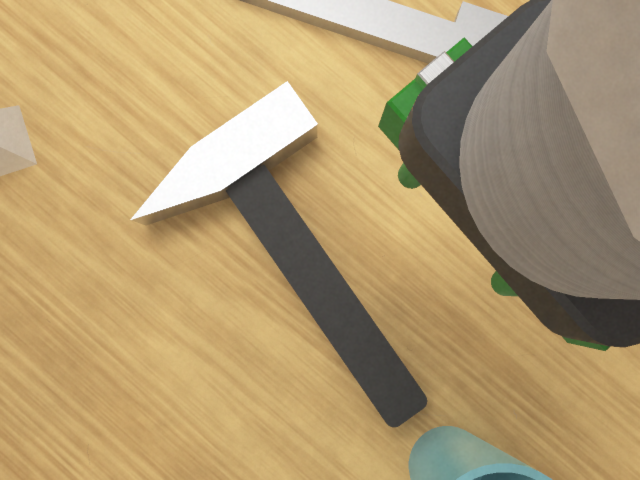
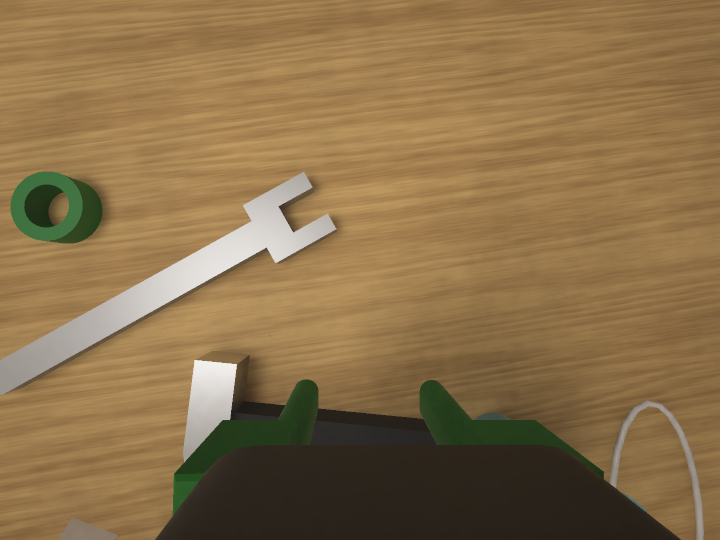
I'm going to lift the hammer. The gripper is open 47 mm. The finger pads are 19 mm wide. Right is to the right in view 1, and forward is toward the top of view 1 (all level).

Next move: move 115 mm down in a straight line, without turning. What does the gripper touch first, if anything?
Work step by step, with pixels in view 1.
Path of the gripper's tip: (463, 222) to (418, 243)
Height above the table: 109 mm to -6 mm
After 110 mm, a finger hits the table at (454, 269).
Answer: The table
